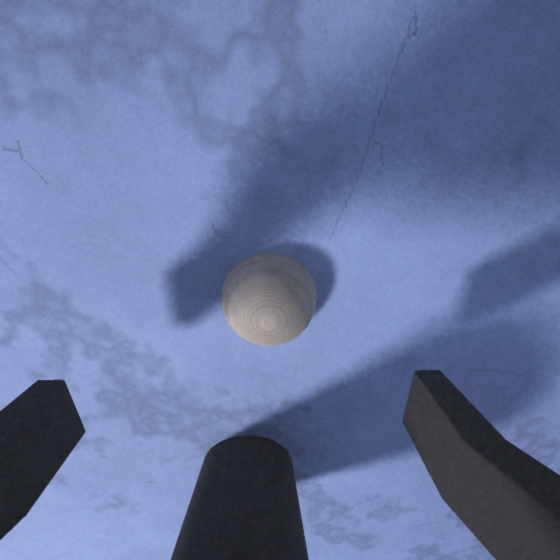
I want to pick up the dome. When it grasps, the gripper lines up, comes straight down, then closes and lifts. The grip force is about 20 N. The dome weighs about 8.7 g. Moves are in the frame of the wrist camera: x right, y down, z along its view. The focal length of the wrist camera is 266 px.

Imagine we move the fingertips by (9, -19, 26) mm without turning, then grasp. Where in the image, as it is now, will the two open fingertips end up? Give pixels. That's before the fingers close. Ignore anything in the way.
(145, 332) and (398, 326)

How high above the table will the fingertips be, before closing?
2 mm

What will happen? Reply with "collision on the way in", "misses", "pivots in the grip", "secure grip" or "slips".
secure grip

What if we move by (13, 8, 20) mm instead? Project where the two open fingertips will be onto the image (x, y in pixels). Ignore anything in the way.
(147, 402) and (416, 395)

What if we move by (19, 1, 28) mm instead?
(171, 378) and (419, 371)
